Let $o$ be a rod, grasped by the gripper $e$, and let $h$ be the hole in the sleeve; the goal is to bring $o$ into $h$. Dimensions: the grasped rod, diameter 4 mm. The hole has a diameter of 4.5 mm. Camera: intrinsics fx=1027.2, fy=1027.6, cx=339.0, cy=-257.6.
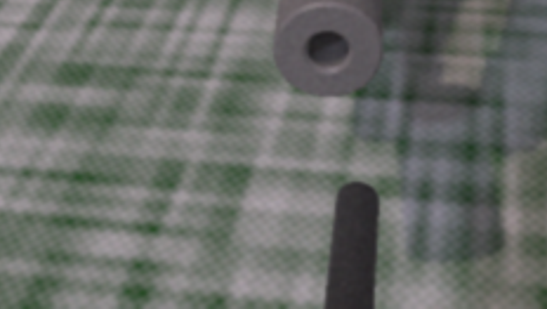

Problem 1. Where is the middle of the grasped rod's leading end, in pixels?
[357, 200]

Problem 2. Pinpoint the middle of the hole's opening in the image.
[327, 52]

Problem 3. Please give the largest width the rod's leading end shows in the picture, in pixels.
44 px

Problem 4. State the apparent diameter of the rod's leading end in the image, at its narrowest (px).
38 px

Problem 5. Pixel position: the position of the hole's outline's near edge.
[328, 34]

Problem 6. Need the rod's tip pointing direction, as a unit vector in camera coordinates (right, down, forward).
[0.07, -0.23, 0.97]

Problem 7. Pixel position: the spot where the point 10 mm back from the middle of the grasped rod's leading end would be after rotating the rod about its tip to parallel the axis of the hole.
[357, 289]

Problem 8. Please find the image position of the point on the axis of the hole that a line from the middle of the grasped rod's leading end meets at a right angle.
[321, 177]

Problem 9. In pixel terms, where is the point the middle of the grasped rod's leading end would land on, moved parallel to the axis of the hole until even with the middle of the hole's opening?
[357, 72]

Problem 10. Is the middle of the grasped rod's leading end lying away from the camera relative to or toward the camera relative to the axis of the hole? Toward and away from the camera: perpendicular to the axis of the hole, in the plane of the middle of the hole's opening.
Away

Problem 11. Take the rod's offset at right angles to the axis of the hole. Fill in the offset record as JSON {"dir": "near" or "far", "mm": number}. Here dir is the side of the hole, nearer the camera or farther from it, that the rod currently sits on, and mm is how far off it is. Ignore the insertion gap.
{"dir": "far", "mm": 2.5}

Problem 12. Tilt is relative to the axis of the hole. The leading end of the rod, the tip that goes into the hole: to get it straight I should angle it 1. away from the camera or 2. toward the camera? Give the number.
2

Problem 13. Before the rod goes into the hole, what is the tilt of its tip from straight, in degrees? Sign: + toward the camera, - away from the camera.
-4°

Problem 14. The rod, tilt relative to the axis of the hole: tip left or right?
Right

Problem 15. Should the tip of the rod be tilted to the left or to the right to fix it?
The tip should be tilted to the left.

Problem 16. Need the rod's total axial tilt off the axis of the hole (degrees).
5°
